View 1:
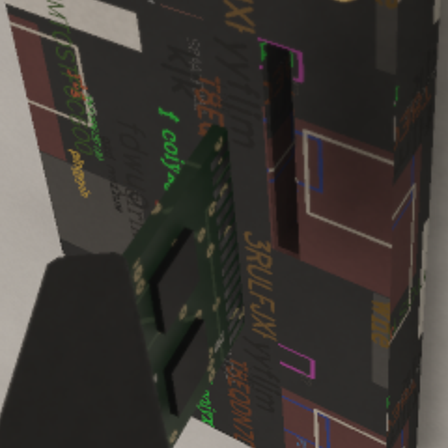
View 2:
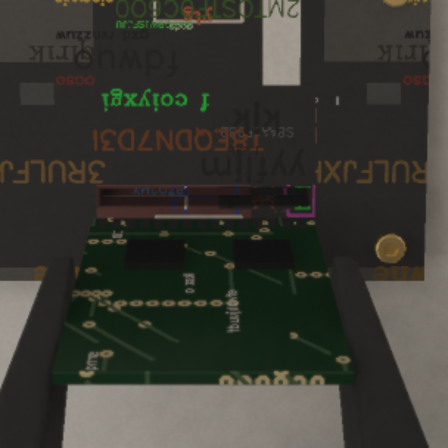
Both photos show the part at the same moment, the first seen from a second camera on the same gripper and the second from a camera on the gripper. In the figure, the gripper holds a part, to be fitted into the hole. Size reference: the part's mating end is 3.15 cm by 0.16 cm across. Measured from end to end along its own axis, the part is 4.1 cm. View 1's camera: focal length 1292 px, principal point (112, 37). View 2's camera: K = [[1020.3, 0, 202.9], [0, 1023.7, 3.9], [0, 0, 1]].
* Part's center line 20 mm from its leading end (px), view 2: (203, 286)
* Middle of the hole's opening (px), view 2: (205, 197)
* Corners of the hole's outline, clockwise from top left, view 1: (263, 43), (288, 51), (298, 257), (276, 248)
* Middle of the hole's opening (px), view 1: (282, 157)
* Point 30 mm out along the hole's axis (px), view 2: (205, 270)
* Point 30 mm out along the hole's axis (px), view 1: (133, 356)
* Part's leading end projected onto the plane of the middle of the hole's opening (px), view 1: (282, 160)
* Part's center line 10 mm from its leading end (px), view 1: (187, 299)
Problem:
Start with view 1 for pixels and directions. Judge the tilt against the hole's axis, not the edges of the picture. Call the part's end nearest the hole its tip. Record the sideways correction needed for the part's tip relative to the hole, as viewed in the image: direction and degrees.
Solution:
Right, 4°
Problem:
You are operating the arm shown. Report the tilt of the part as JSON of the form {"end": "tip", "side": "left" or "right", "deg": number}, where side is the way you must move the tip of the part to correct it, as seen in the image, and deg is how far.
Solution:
{"end": "tip", "side": "right", "deg": 4}
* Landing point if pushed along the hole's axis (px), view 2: (203, 198)
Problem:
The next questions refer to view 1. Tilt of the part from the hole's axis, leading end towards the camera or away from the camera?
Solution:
Away
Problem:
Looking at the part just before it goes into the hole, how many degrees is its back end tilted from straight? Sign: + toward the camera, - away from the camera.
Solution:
+2°
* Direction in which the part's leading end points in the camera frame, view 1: [0.50, -0.61, 0.62]
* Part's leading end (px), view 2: (203, 222)
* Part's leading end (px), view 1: (230, 229)
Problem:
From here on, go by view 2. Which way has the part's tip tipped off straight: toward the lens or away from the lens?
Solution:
Toward the lens, by 4°.
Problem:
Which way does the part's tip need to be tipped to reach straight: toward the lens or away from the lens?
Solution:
Away from the lens, by 4°.
